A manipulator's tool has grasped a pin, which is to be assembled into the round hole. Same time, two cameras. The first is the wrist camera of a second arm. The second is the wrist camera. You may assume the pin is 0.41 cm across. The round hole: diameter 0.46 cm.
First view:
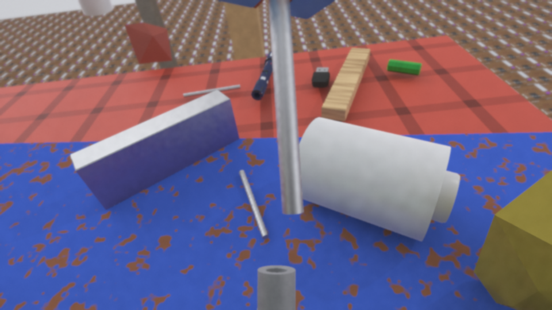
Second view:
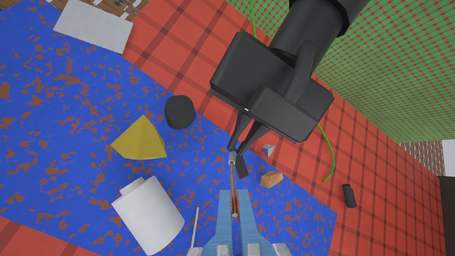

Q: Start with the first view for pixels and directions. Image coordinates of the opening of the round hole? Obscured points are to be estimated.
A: [276, 269]
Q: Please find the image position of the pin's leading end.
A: [292, 212]
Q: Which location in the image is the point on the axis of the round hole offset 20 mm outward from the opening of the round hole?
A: [276, 176]
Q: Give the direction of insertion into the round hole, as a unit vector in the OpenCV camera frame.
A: [-0.01, 0.99, -0.14]
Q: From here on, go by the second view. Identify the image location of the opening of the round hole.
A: [231, 162]
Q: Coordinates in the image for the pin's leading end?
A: [231, 165]
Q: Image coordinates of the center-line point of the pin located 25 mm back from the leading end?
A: [232, 182]
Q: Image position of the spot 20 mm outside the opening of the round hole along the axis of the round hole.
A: [229, 176]
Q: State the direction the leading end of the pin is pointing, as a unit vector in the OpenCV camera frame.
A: [-0.05, -0.42, 0.91]
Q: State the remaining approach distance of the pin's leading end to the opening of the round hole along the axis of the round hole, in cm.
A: 1.3 cm
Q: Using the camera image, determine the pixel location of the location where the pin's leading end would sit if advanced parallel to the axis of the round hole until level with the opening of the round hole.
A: [232, 157]
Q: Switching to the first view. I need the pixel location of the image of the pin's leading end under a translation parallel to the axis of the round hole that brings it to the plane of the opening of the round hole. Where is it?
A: [293, 280]
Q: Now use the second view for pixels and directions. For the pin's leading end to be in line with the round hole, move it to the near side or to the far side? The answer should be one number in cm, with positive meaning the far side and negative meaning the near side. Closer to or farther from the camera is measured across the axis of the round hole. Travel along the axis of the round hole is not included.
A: 0.9
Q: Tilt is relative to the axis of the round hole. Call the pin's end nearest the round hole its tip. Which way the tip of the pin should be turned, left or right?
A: It should be turned to the right.
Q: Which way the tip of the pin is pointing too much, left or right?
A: It points too much to the left.
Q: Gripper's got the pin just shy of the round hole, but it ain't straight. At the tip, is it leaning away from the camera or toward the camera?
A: Away
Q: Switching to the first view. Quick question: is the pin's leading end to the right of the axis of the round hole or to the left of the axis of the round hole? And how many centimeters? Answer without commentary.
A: 0.3 cm right
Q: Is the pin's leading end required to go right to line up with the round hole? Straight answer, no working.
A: no
